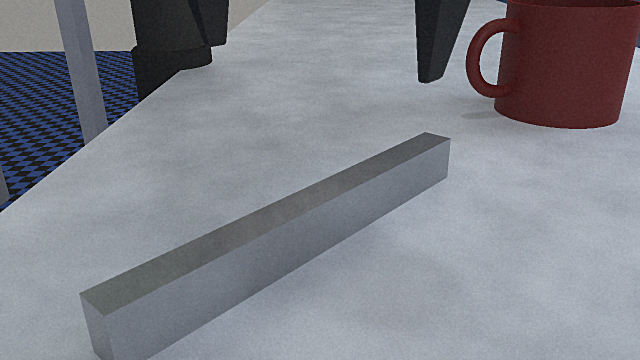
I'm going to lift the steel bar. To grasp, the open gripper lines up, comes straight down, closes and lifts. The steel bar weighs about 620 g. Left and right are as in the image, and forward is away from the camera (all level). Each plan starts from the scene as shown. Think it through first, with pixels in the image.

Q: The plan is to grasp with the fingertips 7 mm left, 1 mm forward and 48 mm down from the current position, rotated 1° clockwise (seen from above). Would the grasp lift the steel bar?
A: Open fingertips: (214, 147) and (393, 214)
Their height above the table: 34 mm
Way in: clear.
Between the pads: nothing. They close 11 mm short of it.
Answer: No.

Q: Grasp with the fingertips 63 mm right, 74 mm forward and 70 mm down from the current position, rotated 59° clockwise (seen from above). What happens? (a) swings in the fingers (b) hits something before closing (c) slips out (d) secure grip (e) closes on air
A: Open fingertips: (422, 196) and (422, 127)
Their height above the table: 13 mm
Way in: clear.
The fingers overlap it by 11 mm from their tips.
They meet a corner or a slope.
That's too steep for friction to hold.
Answer: c

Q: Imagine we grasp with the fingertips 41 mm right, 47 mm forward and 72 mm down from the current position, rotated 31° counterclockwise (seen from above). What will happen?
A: Open fingertips: (292, 173) and (494, 186)
Their height above the table: 11 mm
Way in: clear.
The fingers overlap it by 13 mm from their tips.
Width at the pads: 28 mm
Once gripped, the pads press on it about 30° from head-on.
Weight: about 620 g
Center of mass: (317, 218), 57 mm horizontally from the middle of where it's gripped
That's more twist than the pads can resist.
Answer: It swings in the fingers, since they grip too far from its center of mass.

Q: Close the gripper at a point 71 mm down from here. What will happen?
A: Open fingertips: (231, 191) and (412, 268)
Their height above the table: 12 mm
Way in: clear.
The fingers overlap it by 12 mm from their tips.
Width at the pads: 16 mm
Once gripped, the pads press on it head-on.
Weight: about 620 g
Center of mass: (317, 218), 6 mm horizontally from the middle of where it's gripped
The pads can hold that.
Answer: It's held firmly, and lifts cleanly.

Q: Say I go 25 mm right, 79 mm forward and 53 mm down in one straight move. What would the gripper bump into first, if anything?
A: Path of the gripper's tip: (305, 60) to (356, 126)
Height above the table: 83 mm to 30 mm
Nothing is in the way.
Answer: Nothing
